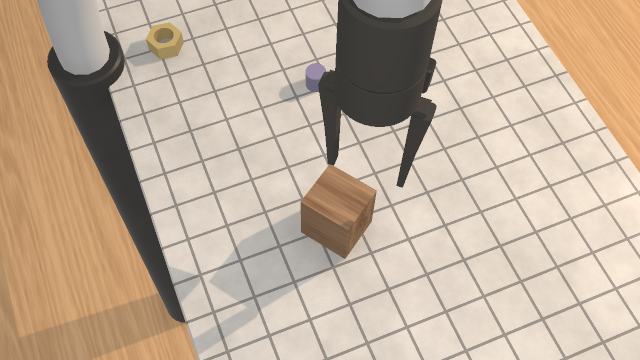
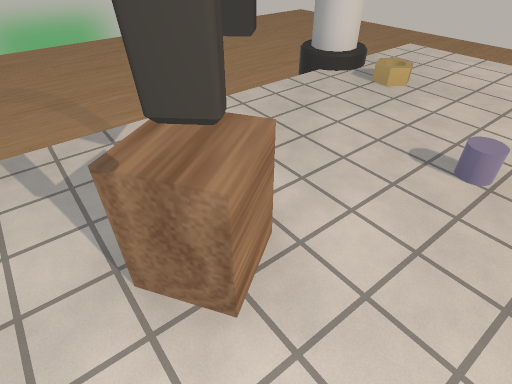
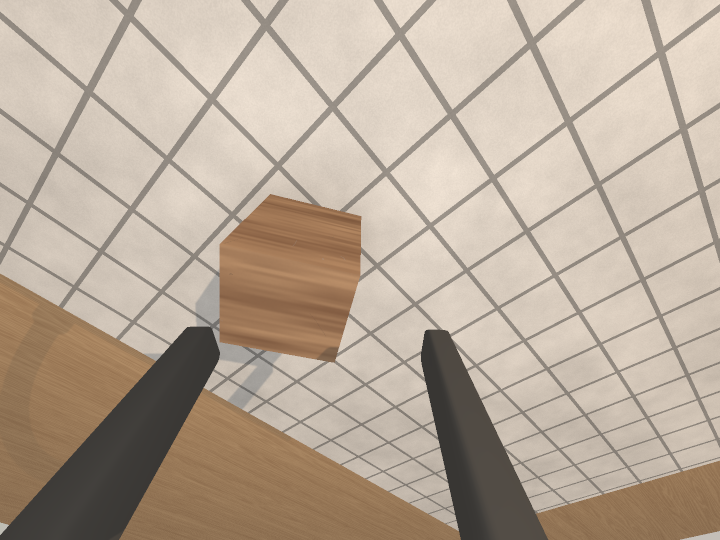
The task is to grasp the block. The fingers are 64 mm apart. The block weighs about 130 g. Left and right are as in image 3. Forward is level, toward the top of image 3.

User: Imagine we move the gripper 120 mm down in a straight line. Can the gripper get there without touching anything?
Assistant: No
